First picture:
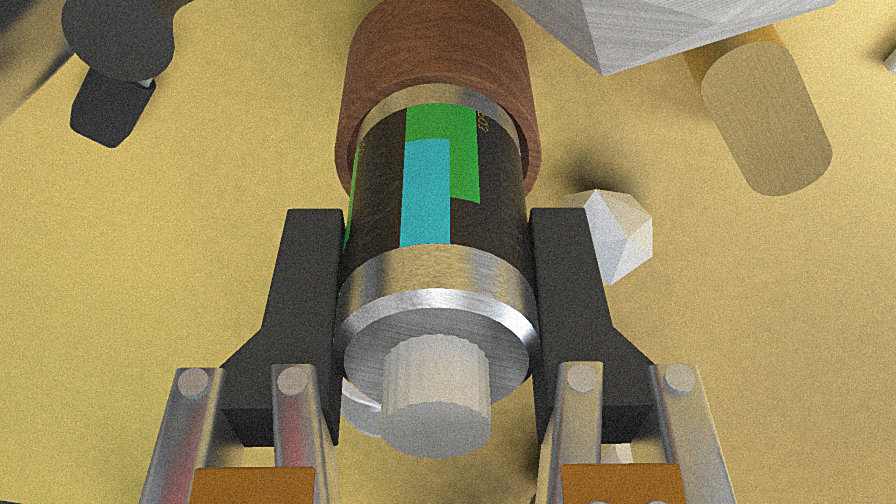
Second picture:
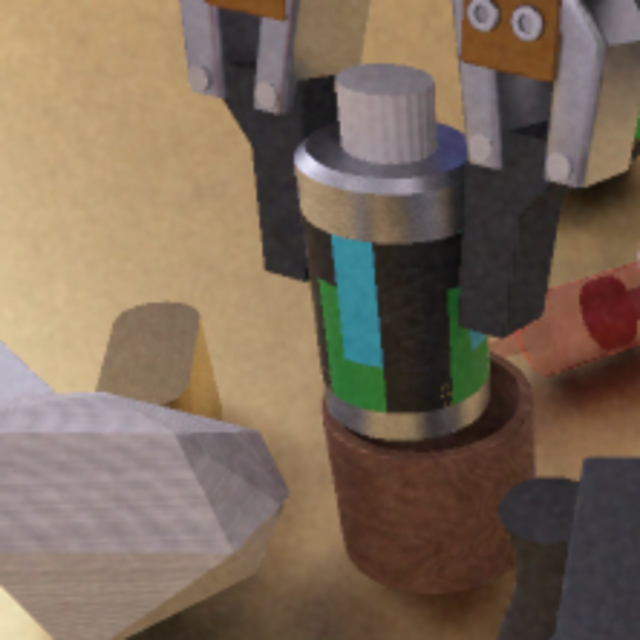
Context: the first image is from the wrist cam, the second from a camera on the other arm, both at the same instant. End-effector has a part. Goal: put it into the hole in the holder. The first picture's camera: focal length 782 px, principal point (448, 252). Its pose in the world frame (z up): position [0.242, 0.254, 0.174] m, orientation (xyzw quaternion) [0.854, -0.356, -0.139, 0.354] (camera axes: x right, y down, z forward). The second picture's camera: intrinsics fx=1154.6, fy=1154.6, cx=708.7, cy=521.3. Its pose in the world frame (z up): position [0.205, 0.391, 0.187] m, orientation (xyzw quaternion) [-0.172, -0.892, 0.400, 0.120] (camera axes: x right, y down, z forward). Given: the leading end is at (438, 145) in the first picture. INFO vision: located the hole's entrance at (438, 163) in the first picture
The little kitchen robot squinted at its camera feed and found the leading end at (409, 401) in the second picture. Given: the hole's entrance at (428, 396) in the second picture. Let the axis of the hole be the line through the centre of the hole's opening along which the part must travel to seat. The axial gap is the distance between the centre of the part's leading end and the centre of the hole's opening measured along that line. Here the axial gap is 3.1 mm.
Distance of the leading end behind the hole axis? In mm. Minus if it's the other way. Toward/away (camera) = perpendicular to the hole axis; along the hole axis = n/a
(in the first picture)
-7.2
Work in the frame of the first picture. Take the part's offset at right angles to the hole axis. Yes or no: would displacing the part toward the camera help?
No
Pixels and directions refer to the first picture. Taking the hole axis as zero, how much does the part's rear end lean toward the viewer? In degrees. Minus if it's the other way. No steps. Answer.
-2.2
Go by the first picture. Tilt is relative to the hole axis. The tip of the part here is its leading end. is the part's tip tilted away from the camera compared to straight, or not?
no
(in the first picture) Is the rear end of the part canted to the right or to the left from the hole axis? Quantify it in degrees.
Left, 0.6 deg
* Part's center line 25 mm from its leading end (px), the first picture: (437, 229)
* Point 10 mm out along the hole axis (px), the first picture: (438, 192)
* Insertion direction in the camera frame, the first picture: [-0.01, -0.70, 0.71]
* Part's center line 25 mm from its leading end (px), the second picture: (401, 297)
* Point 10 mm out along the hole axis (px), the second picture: (424, 358)
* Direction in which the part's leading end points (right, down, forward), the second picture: [-0.10, 0.77, 0.62]
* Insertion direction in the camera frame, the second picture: [-0.08, 0.76, 0.65]
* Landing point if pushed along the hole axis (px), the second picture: (410, 413)
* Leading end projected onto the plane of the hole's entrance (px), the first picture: (437, 136)
